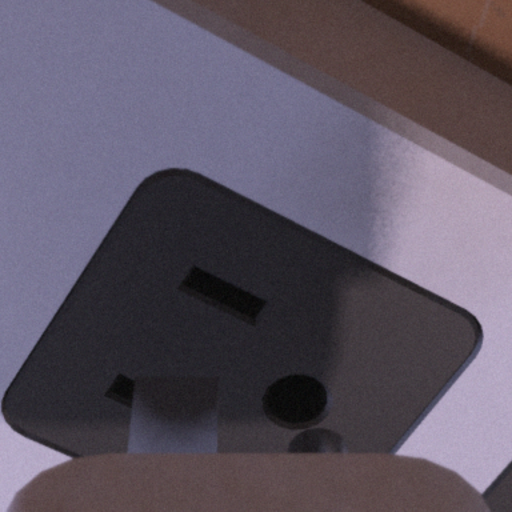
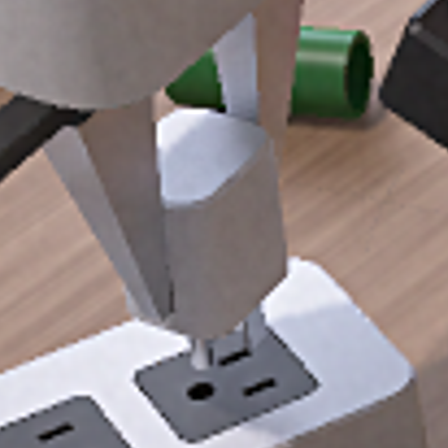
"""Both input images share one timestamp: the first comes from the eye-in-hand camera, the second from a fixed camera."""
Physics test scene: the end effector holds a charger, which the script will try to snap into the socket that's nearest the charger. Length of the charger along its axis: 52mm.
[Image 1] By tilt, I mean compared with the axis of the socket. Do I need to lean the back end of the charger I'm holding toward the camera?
No.
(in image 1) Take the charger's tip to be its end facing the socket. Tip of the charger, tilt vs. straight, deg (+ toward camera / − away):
-3°
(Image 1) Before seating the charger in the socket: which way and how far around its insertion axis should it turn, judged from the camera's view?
clockwise 31°
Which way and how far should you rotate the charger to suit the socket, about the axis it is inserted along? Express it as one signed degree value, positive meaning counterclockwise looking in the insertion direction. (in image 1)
-31°
